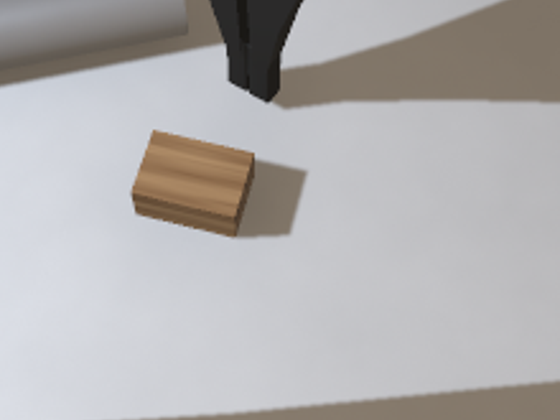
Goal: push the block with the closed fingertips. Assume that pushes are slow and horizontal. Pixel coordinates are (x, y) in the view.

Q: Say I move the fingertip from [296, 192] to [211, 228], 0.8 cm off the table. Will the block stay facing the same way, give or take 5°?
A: No
